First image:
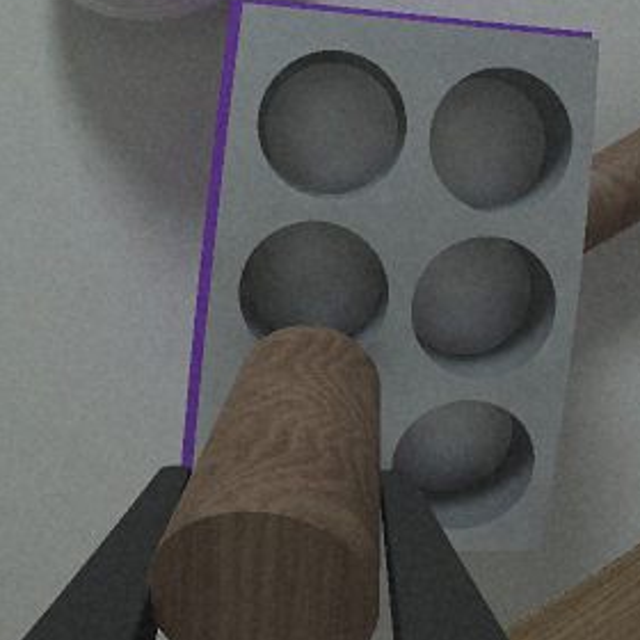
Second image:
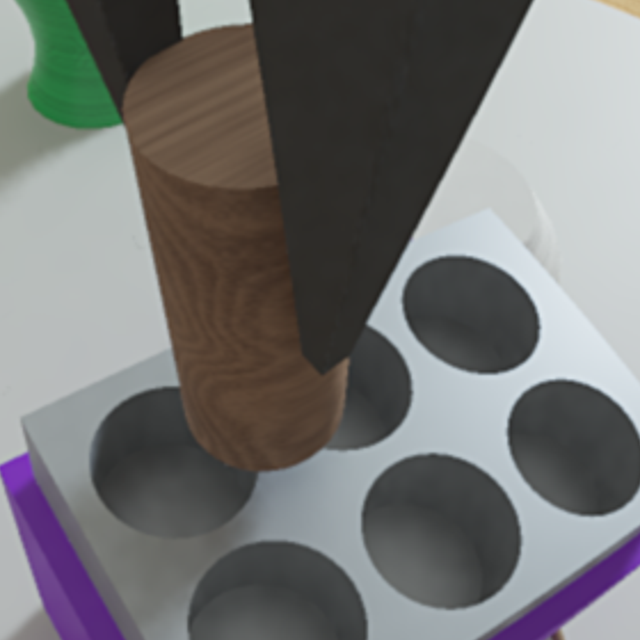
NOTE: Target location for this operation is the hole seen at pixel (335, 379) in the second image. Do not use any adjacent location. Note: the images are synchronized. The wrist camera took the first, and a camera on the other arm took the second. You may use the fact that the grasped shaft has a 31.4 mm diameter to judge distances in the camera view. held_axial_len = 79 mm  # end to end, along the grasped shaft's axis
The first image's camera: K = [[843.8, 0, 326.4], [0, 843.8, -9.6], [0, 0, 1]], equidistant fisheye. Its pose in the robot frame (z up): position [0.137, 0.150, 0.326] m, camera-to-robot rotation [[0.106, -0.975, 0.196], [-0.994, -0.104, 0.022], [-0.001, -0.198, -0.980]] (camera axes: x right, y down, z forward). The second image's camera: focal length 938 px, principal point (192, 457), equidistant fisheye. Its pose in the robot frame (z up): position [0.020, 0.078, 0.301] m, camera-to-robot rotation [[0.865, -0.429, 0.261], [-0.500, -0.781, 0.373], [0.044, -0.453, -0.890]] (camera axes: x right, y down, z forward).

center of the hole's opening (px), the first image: (313, 294)
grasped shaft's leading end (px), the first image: (309, 391)
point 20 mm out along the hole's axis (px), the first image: (312, 309)
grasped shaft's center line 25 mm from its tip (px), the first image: (298, 439)
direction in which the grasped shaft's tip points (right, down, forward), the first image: [0.06, 0.07, 1.00]
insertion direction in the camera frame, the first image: [0.00, 0.20, 0.98]
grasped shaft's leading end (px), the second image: (263, 399)
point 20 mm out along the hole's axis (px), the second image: (353, 326)
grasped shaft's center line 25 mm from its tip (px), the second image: (260, 329)
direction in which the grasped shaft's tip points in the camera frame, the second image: [0.09, 0.43, 0.90]
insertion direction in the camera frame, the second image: [-0.04, 0.45, 0.89]
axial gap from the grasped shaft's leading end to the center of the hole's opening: 10.2 mm
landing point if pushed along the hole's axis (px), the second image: (258, 424)
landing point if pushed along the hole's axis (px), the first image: (309, 379)
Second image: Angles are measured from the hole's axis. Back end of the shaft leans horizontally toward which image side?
Left
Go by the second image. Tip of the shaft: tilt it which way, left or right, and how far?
7° to the left
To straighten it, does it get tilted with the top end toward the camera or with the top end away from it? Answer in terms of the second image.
Top away
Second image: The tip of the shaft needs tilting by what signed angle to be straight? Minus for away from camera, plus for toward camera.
+4°
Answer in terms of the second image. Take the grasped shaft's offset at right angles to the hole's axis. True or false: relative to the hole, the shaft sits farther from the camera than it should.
False
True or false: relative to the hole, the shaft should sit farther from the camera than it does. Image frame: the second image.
True
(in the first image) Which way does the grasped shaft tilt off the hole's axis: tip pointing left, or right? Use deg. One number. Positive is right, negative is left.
3
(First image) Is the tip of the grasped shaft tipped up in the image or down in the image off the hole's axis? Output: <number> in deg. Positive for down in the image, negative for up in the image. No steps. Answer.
-7
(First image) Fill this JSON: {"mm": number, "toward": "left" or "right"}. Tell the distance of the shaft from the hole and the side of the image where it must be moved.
{"mm": 0.9, "toward": "right"}
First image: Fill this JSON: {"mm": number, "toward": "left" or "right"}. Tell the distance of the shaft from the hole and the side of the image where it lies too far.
{"mm": 0.9, "toward": "left"}
